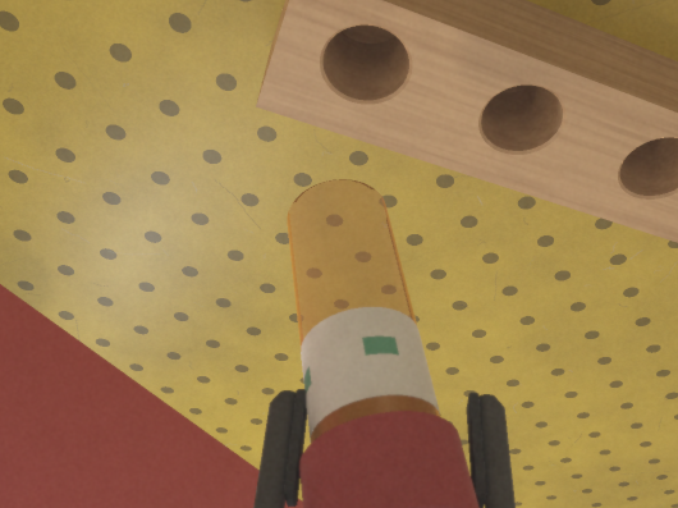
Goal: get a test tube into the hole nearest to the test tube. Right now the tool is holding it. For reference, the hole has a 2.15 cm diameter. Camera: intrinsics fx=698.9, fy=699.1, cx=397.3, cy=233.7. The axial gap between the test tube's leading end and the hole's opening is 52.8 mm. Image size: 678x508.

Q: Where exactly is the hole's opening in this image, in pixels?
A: [366, 66]
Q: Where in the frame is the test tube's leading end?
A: [337, 214]
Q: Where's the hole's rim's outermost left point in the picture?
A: [322, 61]
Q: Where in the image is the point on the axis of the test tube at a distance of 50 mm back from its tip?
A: [379, 447]
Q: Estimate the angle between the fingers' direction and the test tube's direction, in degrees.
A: 11°
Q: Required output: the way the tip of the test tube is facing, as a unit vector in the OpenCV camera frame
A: [-0.18, -0.70, 0.69]
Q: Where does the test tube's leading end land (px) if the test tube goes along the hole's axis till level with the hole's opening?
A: [351, 65]
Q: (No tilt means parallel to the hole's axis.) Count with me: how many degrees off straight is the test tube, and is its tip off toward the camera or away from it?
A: 2 degrees, away from the camera.
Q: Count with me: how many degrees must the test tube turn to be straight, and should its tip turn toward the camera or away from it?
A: 2 degrees, toward the camera.
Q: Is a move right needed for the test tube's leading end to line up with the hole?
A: yes
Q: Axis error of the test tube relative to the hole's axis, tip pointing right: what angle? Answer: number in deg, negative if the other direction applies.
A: -11
